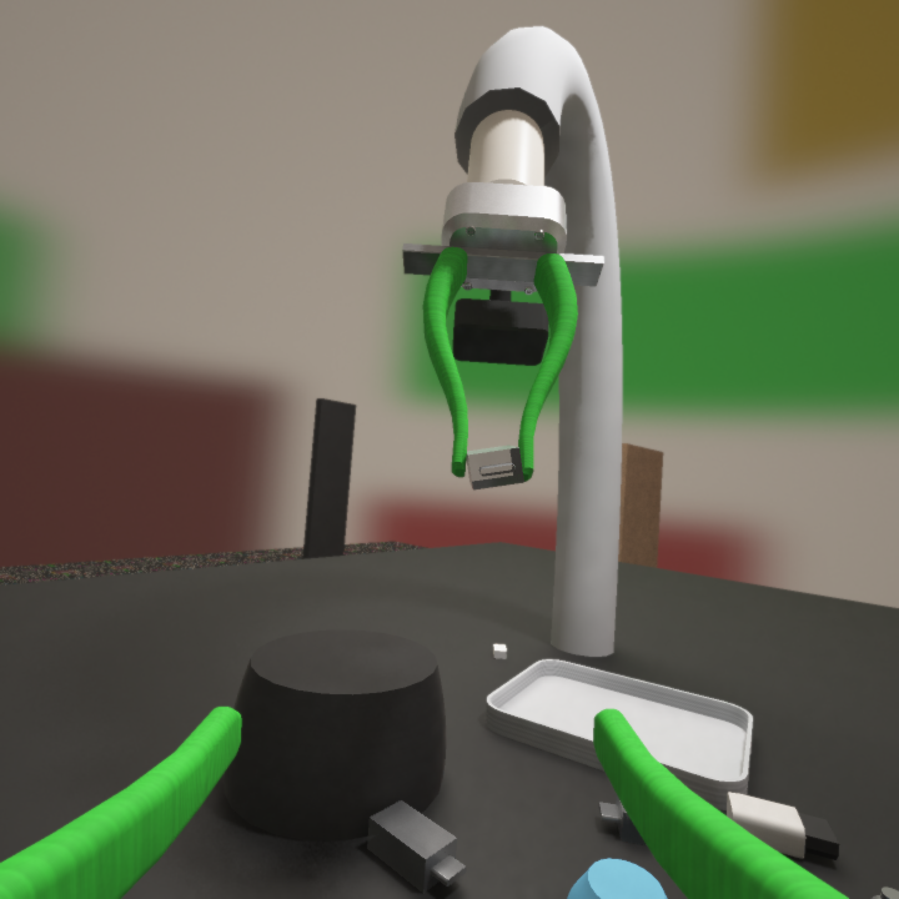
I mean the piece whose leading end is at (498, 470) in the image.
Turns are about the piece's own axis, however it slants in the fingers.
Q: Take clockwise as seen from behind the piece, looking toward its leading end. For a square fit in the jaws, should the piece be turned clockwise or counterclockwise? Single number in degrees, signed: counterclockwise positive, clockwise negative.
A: +13

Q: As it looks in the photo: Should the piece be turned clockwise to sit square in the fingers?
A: Yes

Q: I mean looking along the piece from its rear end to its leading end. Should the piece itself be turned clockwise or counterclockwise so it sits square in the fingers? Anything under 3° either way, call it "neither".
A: Counterclockwise

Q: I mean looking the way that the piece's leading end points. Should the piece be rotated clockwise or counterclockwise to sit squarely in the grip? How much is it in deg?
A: Counterclockwise, 13°
